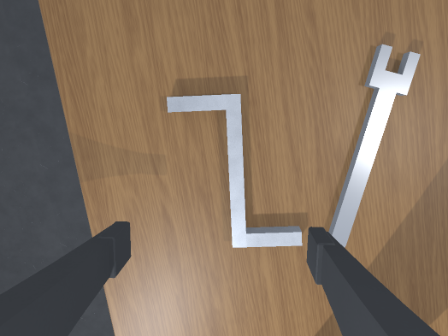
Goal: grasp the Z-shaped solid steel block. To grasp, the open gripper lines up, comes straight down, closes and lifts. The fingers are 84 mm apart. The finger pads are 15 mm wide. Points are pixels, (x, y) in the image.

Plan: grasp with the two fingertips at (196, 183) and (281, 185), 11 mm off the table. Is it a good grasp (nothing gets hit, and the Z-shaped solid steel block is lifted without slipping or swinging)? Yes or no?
Yes
